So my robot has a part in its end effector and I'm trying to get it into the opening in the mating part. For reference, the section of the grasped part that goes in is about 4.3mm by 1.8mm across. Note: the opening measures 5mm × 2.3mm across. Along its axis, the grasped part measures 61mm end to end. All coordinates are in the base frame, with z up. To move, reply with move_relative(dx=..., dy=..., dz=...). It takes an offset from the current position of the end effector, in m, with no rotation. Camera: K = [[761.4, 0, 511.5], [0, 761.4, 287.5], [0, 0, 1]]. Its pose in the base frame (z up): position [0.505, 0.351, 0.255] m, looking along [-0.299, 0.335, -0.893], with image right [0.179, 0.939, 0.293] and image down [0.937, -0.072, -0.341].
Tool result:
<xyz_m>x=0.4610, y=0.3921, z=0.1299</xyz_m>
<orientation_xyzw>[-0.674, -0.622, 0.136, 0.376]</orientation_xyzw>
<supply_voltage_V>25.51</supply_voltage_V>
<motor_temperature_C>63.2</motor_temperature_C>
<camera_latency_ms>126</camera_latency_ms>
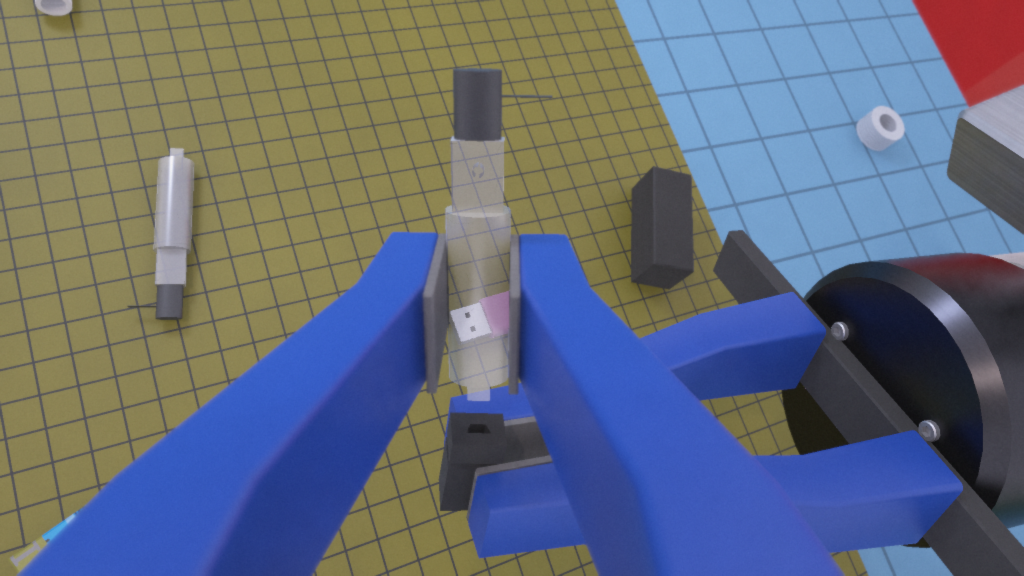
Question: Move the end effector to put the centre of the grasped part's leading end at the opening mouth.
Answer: move_relative(dx=0.0046, dy=0.0012, dz=-0.0077)
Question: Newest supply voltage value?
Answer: 25.51 V
